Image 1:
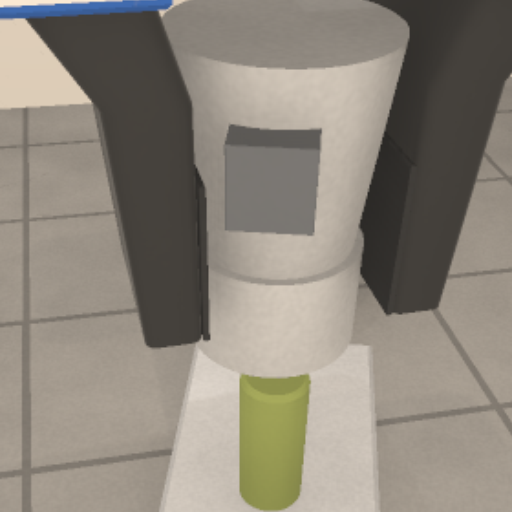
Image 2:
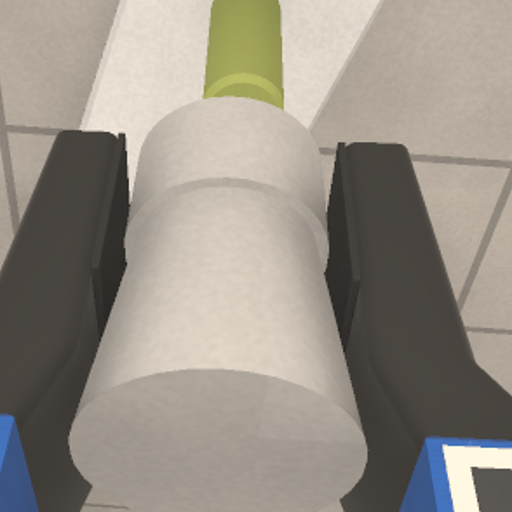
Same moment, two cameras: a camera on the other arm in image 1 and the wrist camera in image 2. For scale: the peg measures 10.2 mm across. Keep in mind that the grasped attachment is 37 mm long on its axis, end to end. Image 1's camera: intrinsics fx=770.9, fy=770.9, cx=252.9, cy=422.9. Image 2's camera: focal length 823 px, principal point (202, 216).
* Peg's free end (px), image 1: (275, 375)
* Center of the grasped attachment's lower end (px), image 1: (271, 327)
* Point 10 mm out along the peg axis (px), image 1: (278, 318)
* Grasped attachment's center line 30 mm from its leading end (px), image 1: (281, 99)
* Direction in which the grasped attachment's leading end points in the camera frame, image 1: [-0.02, 0.72, 0.69]
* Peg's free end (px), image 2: (242, 111)
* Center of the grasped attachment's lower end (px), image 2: (229, 170)
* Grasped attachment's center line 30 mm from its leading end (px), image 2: (220, 384)
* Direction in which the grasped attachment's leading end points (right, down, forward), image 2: [0.05, -0.68, 0.73]
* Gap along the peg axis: 9.8 mm
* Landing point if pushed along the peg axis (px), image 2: (232, 120)
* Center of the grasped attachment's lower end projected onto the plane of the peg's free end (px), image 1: (269, 383)

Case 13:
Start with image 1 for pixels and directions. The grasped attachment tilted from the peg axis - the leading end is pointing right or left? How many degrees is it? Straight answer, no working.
0°

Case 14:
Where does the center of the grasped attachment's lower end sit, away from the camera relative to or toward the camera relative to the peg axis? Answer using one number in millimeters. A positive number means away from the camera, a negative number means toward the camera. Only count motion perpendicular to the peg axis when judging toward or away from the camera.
-1.7

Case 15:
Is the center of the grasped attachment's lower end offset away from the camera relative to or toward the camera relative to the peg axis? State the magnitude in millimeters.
Toward, 1.7 mm
